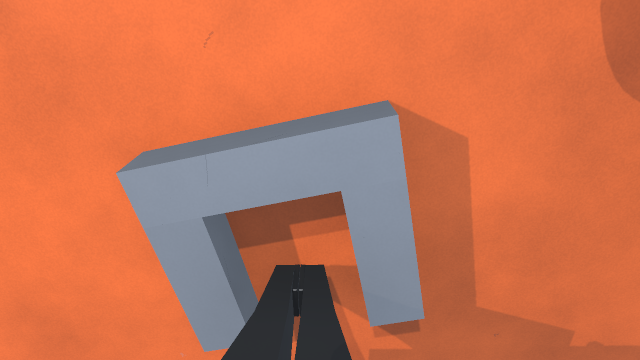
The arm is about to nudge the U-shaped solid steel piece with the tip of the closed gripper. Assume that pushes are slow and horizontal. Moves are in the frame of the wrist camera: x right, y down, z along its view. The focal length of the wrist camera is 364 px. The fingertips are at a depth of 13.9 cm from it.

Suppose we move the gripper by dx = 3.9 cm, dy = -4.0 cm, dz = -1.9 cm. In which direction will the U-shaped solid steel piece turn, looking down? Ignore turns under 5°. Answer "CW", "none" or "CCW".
CCW
